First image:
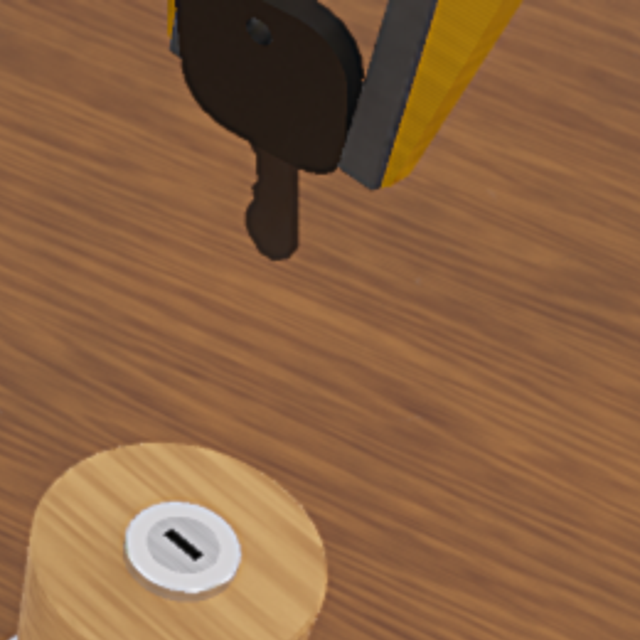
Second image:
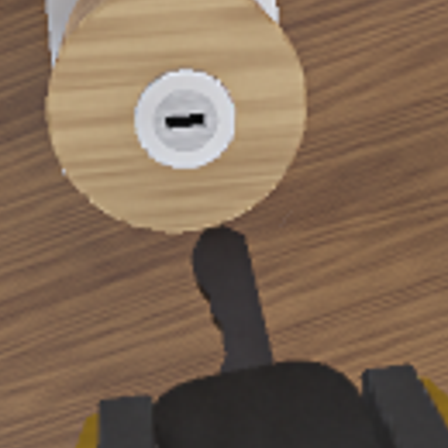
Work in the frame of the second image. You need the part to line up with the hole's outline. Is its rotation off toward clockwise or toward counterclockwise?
It's off toward counterclockwise.

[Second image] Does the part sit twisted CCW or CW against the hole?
It sits twisted 7° CCW.

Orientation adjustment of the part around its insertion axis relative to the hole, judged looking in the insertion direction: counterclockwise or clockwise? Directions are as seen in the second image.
clockwise

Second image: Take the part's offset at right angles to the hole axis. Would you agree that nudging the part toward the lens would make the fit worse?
Yes

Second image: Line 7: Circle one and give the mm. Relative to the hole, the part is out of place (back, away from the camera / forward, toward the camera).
Forward, toward the camera, 3.4 mm

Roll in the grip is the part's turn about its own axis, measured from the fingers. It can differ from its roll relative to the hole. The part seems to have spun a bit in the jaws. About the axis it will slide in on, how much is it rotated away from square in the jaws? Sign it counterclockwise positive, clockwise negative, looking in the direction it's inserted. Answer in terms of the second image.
7°

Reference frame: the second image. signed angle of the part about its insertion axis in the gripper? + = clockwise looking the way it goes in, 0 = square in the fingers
-7°

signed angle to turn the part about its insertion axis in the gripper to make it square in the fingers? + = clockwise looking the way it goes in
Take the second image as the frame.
+7°

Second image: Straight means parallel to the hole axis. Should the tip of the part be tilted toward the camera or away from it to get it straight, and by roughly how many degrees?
Away from the camera, 21°

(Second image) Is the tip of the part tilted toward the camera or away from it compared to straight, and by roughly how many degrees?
Toward the camera, 21°

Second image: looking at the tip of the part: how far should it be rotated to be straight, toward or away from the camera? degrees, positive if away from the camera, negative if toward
+21°
